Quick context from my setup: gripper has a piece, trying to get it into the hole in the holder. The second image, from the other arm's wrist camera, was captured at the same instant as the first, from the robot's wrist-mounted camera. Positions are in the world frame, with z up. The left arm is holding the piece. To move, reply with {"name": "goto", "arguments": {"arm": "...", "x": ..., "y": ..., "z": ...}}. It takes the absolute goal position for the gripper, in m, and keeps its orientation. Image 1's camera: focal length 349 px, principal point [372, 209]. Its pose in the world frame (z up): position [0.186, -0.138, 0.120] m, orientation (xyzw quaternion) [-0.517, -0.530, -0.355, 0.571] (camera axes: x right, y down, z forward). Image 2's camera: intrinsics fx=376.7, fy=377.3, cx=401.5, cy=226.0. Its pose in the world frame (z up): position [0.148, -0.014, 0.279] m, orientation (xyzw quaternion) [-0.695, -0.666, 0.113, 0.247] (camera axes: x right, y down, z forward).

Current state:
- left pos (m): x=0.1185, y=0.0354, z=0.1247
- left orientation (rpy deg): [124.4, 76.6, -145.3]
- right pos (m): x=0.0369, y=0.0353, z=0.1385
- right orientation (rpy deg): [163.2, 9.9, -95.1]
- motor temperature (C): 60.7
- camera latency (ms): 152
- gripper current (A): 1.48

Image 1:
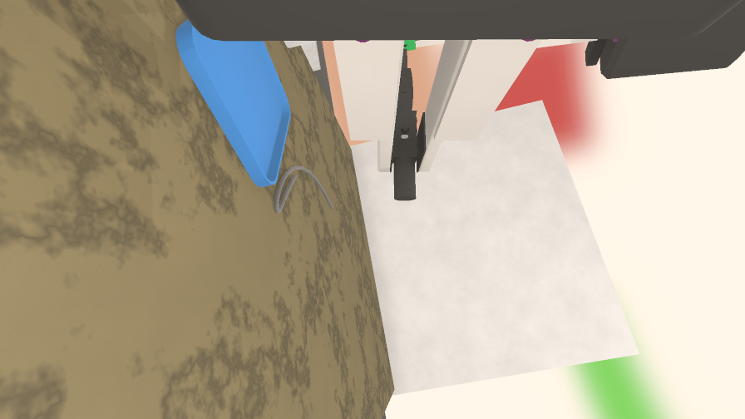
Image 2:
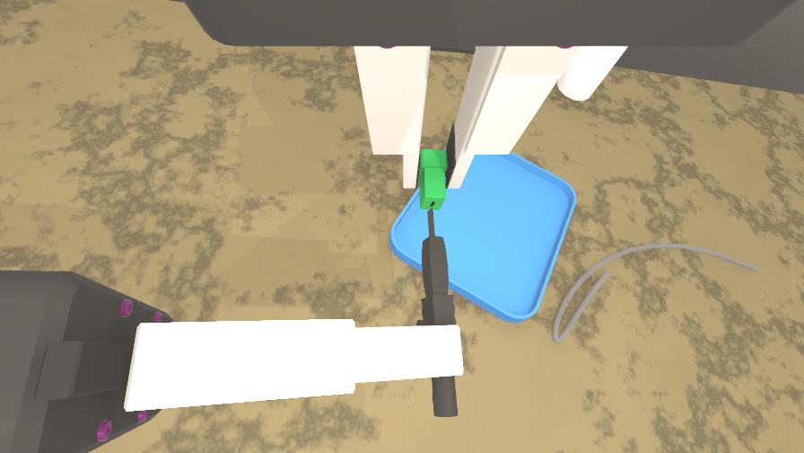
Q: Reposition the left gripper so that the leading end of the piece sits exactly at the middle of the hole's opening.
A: {"name": "goto", "arguments": {"arm": "left", "x": 0.1157, "y": 0.0368, "z": 0.1252}}
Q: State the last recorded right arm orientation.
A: [163.2, 9.9, -95.1]
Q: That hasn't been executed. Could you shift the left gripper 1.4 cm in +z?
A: {"name": "goto", "arguments": {"arm": "left", "x": 0.1185, "y": 0.0354, "z": 0.1387}}
